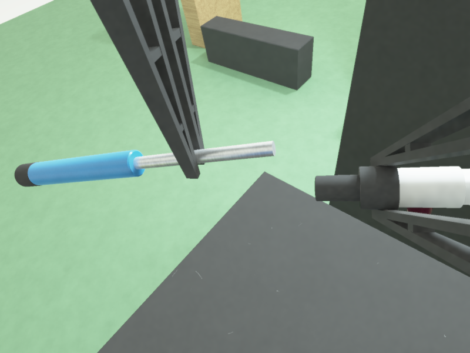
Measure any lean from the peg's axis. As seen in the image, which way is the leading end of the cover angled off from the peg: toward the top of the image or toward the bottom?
top

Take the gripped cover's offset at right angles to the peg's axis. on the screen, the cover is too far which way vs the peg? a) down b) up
a

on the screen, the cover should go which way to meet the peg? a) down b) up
b

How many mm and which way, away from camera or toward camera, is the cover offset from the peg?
9 mm away from the camera.

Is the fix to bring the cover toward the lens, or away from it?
Toward the lens, 9 mm.

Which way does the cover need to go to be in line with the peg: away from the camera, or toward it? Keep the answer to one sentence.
It needs to go toward the camera.
